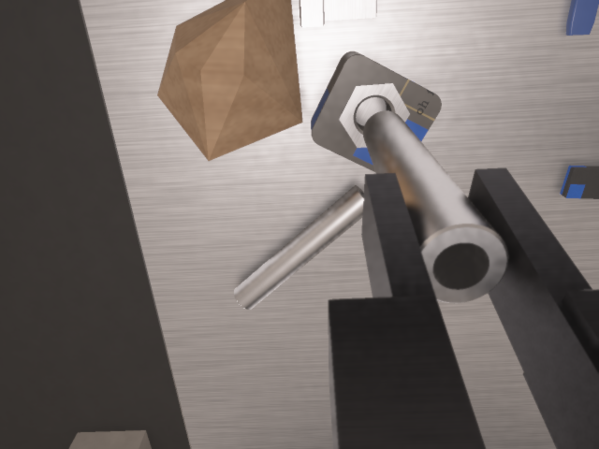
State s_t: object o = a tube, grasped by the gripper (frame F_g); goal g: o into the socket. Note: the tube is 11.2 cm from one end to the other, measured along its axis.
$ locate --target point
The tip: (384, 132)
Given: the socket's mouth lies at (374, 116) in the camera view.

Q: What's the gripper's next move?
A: Tilt the tube's tail end 2° right, pivoting on its tip. Shift the tube 2 mm right and 2 mm down in the image. Then push it straight in.
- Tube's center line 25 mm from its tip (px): (393, 147)
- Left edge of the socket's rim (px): (356, 116)
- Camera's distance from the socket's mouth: 23.3 cm
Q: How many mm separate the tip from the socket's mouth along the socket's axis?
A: Hard to tell from nearly end-on: probably 21 to 46 mm. A look from the side would settle it.
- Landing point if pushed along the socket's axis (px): (370, 113)
